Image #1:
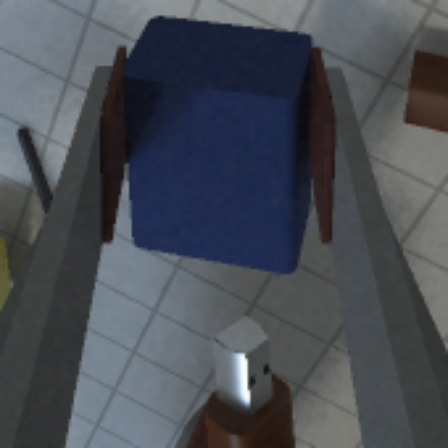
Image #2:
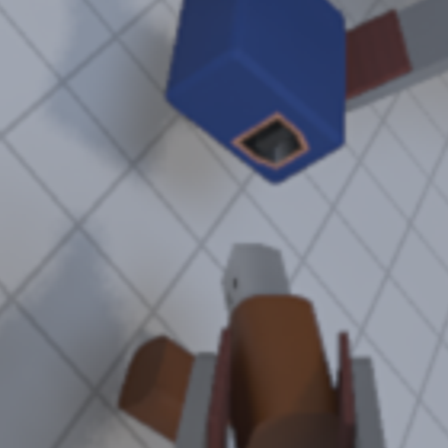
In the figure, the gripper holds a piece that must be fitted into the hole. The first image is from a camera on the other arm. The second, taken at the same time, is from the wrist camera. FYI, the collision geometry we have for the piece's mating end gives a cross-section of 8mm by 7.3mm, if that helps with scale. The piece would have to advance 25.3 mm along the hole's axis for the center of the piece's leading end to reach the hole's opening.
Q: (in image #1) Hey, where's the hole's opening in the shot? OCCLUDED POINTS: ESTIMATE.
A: (252, 228)
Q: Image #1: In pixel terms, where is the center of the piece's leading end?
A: (242, 335)
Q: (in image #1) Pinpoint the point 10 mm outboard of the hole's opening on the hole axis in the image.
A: (253, 274)
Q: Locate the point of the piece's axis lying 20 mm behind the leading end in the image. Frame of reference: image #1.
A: (251, 437)
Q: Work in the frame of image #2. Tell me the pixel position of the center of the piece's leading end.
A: (251, 262)
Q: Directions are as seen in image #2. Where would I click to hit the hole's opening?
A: (273, 143)
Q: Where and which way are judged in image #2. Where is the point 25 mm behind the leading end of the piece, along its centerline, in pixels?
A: (283, 410)
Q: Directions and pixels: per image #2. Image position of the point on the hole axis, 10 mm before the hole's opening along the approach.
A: (270, 188)
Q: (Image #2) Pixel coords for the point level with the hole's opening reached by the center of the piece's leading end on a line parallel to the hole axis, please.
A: (261, 137)
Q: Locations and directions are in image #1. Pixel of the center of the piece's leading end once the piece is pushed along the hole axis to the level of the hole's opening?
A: (240, 223)
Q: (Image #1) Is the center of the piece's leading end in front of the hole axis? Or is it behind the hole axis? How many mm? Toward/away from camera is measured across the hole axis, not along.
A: Behind, 1.2 mm
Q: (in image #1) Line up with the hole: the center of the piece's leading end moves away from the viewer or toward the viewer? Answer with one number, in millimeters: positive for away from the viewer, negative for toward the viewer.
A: -1.2
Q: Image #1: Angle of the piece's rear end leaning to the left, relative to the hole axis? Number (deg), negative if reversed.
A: -4
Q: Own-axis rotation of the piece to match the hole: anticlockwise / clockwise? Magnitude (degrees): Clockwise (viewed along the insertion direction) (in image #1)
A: Clockwise, 34°
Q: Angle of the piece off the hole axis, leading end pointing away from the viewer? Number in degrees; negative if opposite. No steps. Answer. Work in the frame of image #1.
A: 13
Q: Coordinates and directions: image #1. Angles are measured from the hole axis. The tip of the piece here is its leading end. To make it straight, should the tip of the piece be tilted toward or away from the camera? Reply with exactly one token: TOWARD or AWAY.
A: TOWARD
